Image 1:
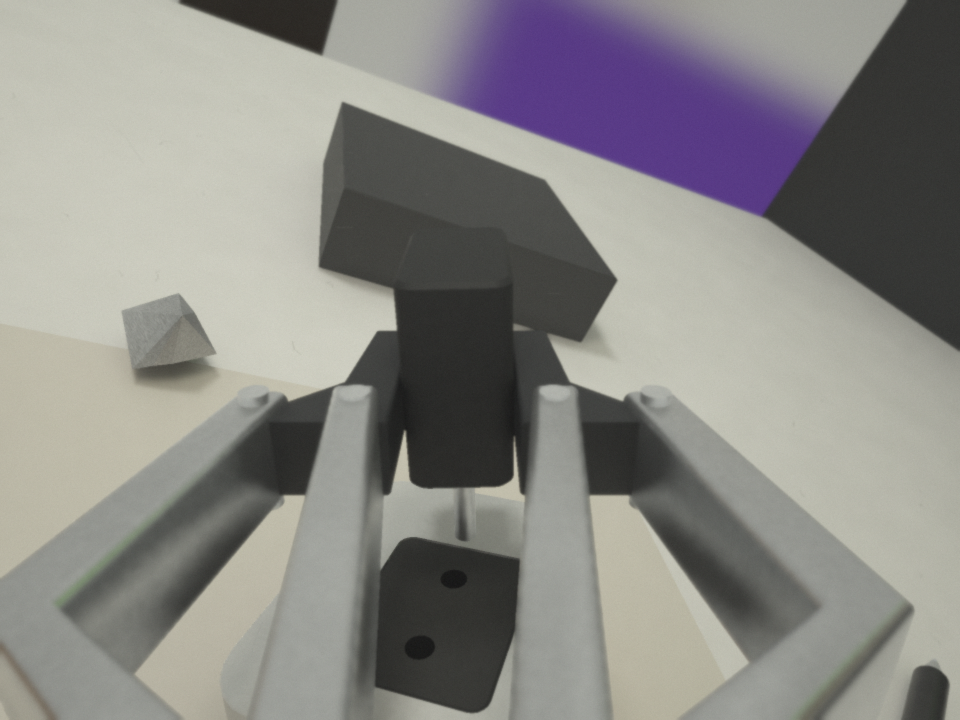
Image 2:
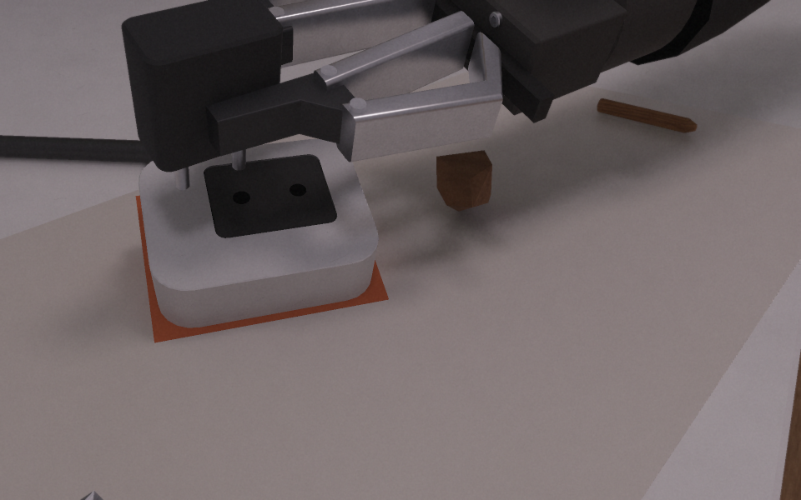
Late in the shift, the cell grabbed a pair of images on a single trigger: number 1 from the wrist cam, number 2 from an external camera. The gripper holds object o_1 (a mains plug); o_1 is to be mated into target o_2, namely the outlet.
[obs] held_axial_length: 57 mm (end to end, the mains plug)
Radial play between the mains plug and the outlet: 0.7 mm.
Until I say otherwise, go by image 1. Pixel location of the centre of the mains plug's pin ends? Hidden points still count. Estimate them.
[466, 506]
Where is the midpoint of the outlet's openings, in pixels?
[437, 610]
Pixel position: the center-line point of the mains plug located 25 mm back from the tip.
[462, 405]
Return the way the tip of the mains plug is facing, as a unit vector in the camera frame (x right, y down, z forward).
[0.03, 0.91, 0.42]
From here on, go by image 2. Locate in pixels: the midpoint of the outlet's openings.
[270, 193]
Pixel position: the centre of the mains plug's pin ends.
[211, 176]
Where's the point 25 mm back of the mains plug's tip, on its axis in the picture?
[208, 117]
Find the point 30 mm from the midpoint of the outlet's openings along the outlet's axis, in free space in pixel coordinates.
[269, 127]
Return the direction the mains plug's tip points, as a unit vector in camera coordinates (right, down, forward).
[-0.18, 0.60, 0.78]
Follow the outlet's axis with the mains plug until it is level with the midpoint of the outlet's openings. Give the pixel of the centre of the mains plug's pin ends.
[213, 201]
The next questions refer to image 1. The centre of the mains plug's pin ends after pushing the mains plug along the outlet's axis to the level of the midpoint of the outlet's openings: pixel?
[466, 551]
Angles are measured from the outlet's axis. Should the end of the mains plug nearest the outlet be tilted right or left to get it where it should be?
left
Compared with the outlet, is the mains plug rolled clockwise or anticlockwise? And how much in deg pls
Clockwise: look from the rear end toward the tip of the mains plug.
17° anticlockwise
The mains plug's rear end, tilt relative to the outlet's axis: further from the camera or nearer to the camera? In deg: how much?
1° nearer
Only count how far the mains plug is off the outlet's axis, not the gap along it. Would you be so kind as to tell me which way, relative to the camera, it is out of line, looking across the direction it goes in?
Away from the camera
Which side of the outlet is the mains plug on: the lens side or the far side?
the far side
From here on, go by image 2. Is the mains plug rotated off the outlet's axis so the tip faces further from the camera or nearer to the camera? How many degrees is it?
1° further
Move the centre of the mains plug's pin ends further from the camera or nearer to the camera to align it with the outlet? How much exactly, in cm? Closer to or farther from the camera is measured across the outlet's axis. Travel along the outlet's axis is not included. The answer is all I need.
0.26 cm further
